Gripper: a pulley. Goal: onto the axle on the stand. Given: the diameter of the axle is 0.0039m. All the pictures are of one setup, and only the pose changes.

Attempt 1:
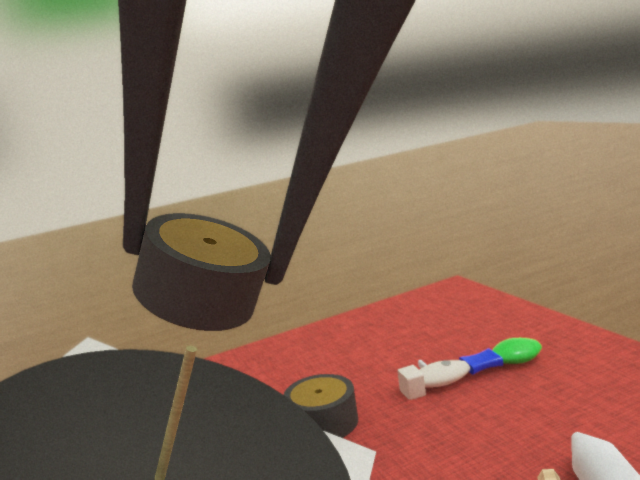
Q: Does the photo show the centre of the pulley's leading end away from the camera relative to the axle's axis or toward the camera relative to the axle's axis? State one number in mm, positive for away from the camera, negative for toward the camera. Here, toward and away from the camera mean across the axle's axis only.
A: -9.3
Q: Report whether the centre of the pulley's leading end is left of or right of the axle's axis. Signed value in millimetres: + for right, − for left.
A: -3.2
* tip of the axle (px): [191, 348]
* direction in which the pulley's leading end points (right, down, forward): [-0.31, 0.88, 0.35]
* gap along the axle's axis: 25.1 mm

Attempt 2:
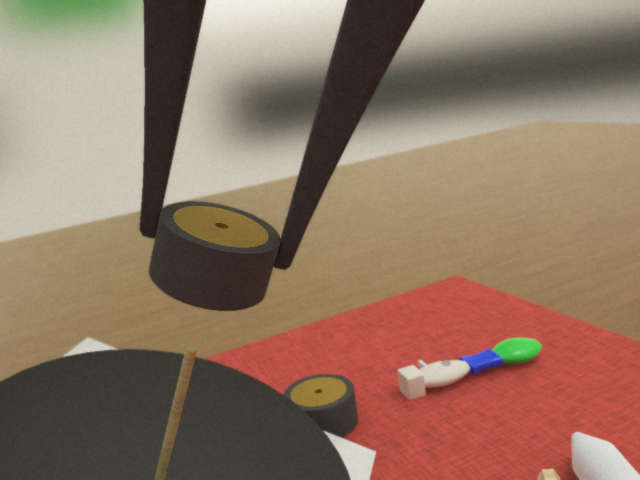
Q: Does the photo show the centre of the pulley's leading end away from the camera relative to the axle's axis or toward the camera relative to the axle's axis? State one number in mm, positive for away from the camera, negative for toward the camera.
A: 0.0
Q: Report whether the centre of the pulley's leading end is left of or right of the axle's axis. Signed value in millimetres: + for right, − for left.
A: 0.0
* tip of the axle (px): [191, 348]
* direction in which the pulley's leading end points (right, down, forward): [-0.28, 0.90, 0.35]
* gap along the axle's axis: 27.3 mm

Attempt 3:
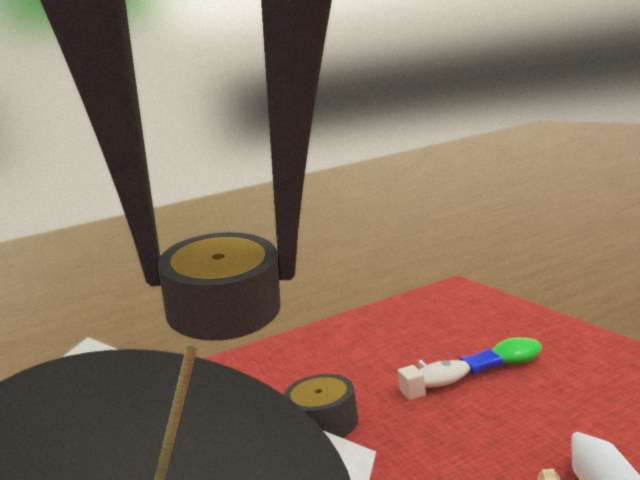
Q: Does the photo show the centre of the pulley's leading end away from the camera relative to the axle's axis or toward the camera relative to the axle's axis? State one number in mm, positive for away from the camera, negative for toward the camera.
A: 2.9
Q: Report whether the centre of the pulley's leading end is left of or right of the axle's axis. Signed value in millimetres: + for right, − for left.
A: 7.7
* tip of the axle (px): [191, 348]
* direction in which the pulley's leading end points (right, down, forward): [0.03, 0.91, 0.42]
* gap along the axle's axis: 16.5 mm

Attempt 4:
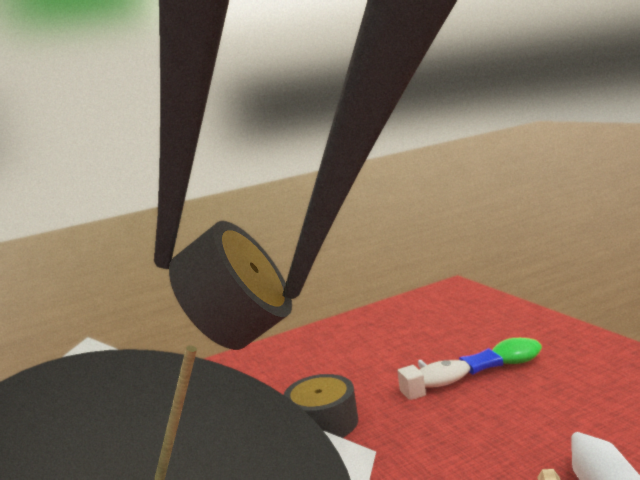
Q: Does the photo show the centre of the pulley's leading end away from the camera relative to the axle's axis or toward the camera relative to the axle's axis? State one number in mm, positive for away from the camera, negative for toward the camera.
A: 2.8
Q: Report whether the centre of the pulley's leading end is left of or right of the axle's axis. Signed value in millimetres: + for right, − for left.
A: 2.2
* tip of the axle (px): [191, 348]
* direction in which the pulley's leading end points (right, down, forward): [-0.77, 0.58, 0.25]
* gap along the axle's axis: 18.2 mm

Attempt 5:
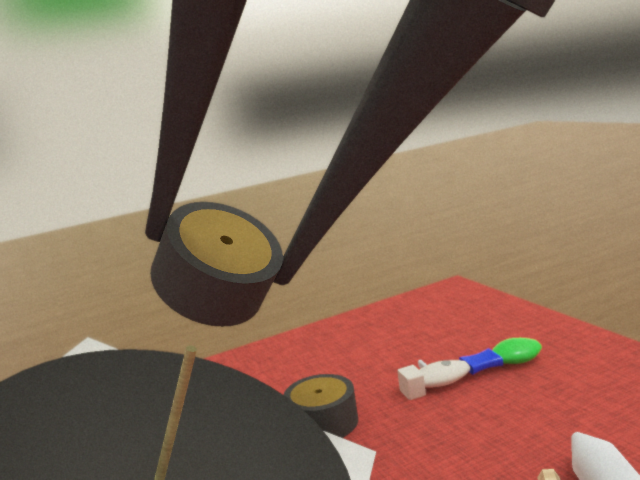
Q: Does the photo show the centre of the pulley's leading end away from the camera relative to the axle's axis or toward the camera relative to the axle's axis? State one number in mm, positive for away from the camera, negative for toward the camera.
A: 4.1
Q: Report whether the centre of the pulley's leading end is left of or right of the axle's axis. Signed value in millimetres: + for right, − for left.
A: 0.0
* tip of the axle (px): [191, 348]
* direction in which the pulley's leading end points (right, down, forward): [-0.40, 0.74, 0.54]
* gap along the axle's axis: 23.9 mm

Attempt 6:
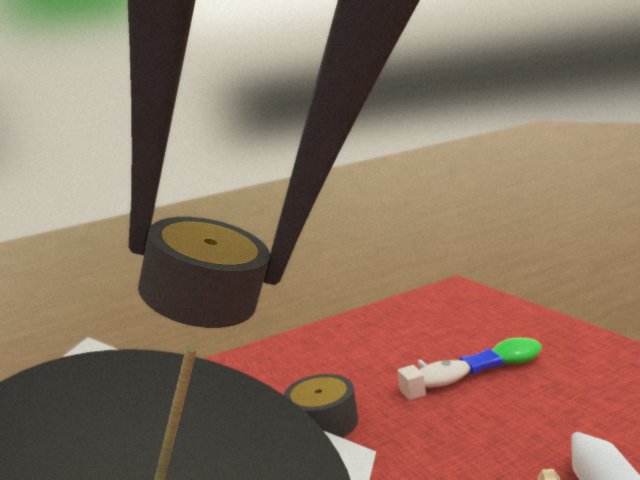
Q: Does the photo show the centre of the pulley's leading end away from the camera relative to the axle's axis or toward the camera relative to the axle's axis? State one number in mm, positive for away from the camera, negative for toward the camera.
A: -2.1
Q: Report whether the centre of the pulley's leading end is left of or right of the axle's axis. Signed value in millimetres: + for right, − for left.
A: -2.0
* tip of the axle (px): [191, 348]
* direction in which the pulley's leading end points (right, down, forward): [-0.27, 0.90, 0.35]
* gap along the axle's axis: 21.7 mm

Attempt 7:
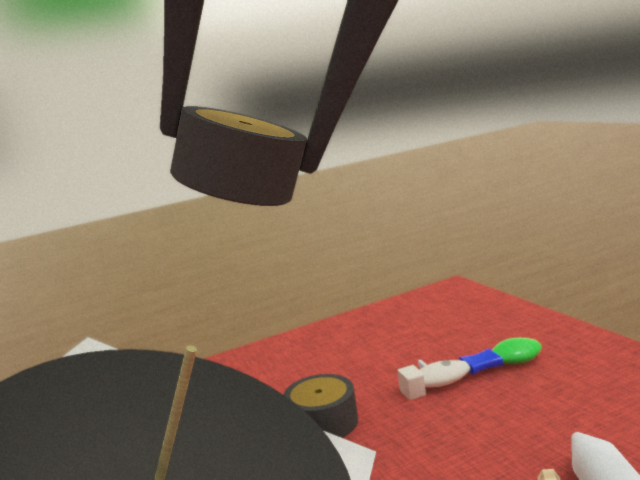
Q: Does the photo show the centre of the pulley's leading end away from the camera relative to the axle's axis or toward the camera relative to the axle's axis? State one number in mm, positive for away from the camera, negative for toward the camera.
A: 2.4
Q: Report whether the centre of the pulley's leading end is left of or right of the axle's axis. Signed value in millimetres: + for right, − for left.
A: 0.0
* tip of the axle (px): [191, 348]
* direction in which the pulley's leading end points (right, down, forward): [-0.25, 0.93, 0.28]
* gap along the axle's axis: 61.5 mm
